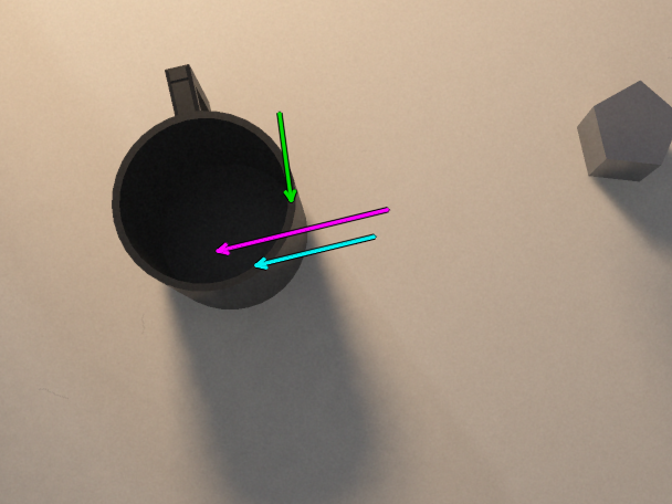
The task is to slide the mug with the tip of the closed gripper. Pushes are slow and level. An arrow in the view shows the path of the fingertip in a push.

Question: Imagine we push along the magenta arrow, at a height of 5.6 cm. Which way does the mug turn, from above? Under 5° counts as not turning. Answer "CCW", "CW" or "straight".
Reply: CW
